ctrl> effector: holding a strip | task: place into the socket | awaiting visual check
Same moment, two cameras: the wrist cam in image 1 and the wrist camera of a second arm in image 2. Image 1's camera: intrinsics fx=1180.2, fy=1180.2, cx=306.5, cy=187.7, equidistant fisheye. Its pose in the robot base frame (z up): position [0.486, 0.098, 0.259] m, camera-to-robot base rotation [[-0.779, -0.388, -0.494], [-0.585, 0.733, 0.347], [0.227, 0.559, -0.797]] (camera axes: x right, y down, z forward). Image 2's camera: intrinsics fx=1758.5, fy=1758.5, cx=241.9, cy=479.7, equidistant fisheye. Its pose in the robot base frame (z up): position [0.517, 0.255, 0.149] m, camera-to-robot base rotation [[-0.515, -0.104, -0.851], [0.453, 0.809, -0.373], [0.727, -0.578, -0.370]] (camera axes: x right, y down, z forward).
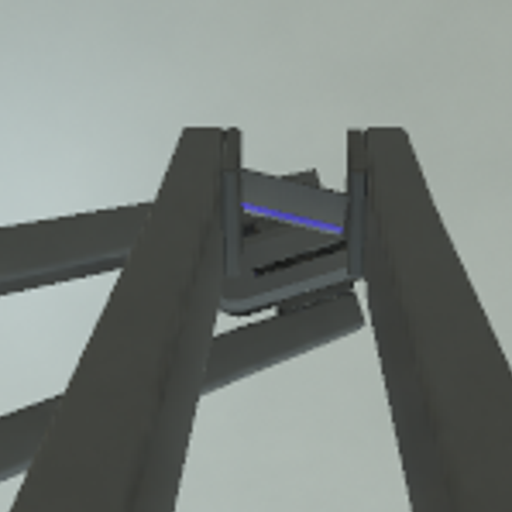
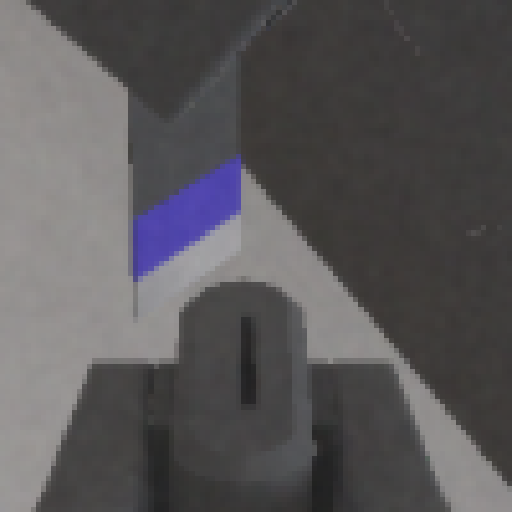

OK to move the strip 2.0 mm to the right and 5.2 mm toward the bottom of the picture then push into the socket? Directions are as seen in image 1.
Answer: Not yet. Twist the strip 32° anticlockwise, as seen from its rear end. Then make that move, and guide it straight in.

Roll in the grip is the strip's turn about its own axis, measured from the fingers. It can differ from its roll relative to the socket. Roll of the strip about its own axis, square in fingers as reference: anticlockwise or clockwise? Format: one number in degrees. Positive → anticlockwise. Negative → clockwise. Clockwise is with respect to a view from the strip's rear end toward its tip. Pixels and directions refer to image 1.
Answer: -14
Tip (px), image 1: (292, 222)
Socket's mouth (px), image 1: (303, 257)
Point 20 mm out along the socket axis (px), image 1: (304, 242)
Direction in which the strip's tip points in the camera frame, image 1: [-0.01, 0.18, 0.98]
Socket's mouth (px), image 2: (247, 358)
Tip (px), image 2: (188, 283)
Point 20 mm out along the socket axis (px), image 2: (247, 165)
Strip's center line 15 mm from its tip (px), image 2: (186, 134)
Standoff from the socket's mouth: 8.1 mm
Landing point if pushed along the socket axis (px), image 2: (189, 359)
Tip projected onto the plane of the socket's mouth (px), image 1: (292, 229)
